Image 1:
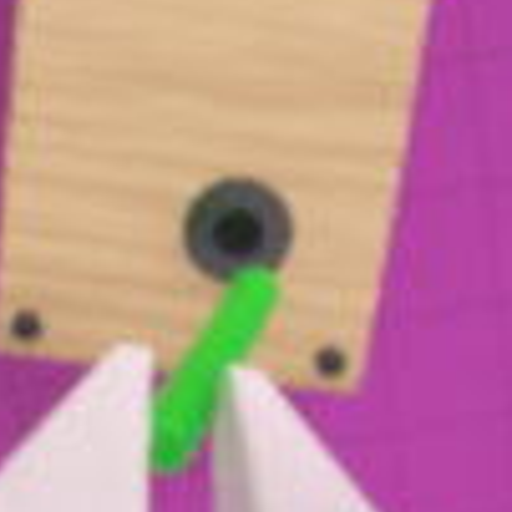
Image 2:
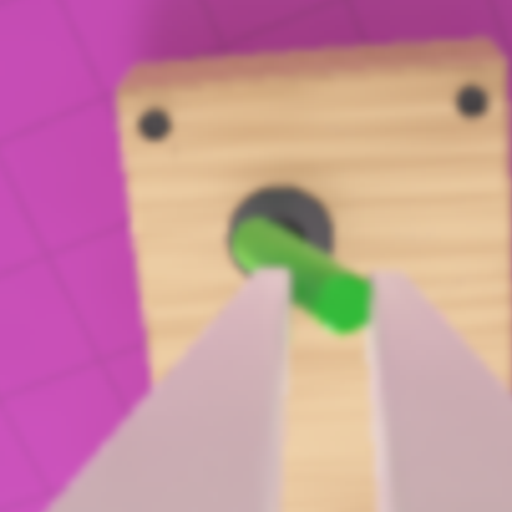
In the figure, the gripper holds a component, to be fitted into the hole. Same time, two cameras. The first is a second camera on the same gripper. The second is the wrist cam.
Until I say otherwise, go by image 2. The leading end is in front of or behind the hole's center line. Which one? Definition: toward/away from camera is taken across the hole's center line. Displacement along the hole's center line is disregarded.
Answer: In front

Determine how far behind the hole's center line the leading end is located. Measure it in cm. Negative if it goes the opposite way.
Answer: -0.33

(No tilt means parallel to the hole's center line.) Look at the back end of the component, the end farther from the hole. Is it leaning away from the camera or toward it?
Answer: Toward it

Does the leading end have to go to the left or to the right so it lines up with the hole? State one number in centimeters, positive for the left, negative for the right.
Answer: -0.35

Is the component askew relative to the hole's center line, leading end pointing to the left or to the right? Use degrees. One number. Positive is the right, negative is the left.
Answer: -15

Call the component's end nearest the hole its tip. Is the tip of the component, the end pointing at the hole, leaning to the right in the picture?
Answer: No

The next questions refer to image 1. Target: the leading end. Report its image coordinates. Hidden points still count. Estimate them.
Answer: (257, 289)

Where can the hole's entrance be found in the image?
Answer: (238, 233)

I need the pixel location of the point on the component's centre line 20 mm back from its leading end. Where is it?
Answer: (215, 357)

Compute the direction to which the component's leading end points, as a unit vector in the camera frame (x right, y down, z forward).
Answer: [0.34, -0.45, 0.83]

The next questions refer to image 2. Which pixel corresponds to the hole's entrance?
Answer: (280, 239)

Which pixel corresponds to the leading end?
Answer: (256, 242)

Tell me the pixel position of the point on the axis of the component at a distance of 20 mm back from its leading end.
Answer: (294, 269)

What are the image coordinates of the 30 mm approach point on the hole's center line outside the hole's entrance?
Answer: (273, 318)

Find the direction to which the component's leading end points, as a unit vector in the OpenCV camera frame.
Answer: [-0.25, -0.16, 0.95]

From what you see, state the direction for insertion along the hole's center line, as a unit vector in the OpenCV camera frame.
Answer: [0.03, -0.33, 0.94]

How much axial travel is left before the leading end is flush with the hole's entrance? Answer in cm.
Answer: 1.19 cm

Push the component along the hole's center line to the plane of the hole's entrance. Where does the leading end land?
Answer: (260, 216)

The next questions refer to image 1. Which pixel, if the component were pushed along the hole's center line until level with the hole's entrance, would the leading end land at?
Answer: (253, 261)

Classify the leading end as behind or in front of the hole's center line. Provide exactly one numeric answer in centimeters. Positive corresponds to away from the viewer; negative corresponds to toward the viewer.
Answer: +0.45

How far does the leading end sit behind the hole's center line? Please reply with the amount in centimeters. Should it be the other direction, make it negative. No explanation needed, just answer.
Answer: +0.45
